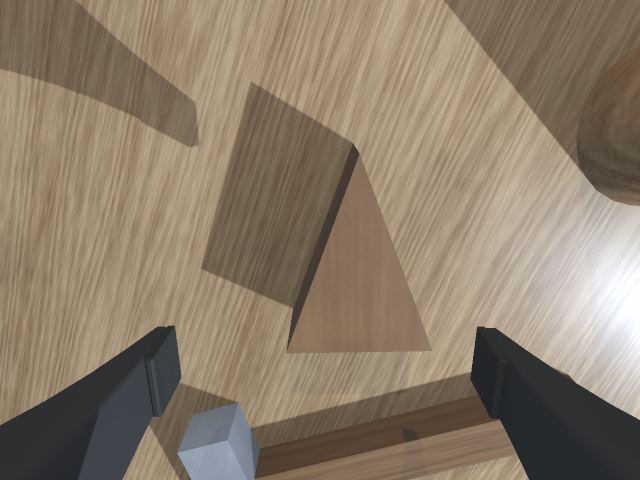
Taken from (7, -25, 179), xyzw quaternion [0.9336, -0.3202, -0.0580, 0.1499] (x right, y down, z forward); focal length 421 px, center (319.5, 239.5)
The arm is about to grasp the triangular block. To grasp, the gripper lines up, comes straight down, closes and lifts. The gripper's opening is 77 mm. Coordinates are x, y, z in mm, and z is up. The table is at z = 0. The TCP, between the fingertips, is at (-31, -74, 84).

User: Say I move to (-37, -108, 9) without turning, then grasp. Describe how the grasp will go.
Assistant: It's held firmly, and lifts cleanly.

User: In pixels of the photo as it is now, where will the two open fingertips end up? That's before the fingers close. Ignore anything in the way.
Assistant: (276, 315) and (446, 316)

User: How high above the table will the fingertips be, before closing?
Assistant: 9 mm

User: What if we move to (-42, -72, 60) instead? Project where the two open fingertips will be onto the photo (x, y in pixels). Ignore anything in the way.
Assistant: (173, 324) and (414, 325)

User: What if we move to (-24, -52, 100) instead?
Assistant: (104, 305) and (472, 306)

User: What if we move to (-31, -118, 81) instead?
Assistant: (285, 447) and (548, 449)

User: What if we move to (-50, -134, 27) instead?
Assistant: (285, 394) and (463, 395)

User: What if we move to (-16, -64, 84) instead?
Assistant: (192, 291) and (502, 291)

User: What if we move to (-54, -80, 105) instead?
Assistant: (92, 474) and (429, 477)

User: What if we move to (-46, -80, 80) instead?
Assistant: (157, 387) and (432, 388)
